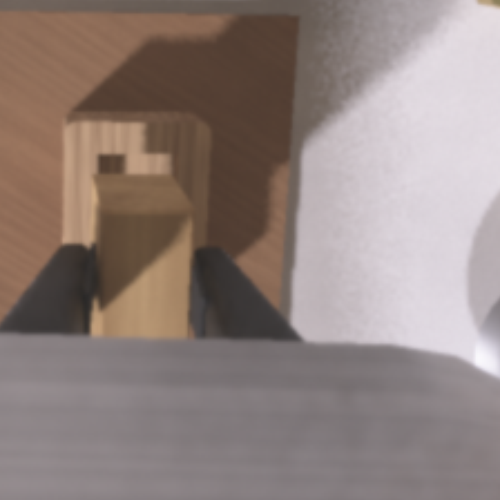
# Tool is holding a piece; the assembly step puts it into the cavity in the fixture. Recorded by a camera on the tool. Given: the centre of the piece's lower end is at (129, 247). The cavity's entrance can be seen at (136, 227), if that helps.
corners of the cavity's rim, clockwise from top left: (97, 153), (178, 154), (173, 298), (95, 298)
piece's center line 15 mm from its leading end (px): (137, 271)
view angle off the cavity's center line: 17 deg
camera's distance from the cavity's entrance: 17.5 cm
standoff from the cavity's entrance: 8.8 mm
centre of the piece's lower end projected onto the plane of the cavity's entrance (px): (125, 234)
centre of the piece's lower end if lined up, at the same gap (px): (140, 240)
